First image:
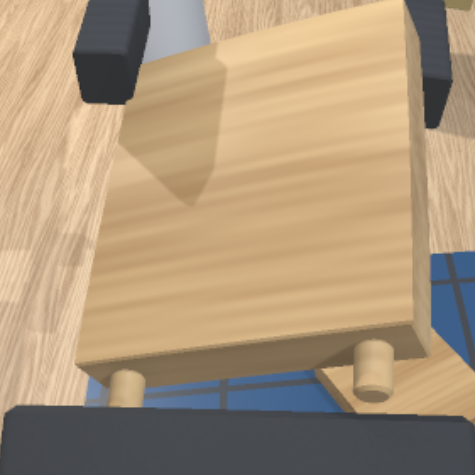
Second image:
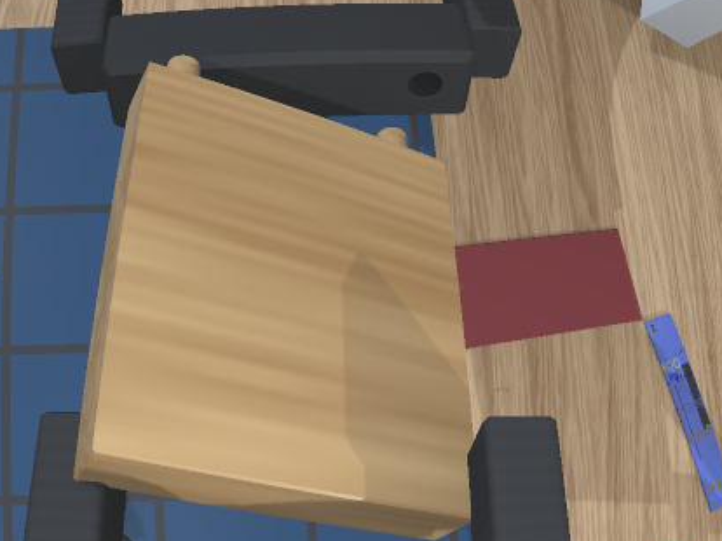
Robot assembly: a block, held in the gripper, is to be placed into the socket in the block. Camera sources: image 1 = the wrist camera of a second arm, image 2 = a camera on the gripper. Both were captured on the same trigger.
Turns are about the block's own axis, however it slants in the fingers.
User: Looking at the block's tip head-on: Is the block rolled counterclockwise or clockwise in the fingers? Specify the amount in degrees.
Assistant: 25° counterclockwise

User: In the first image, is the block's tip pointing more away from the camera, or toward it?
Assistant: toward

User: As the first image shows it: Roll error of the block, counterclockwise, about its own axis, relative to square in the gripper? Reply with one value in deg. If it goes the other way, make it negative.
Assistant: +25
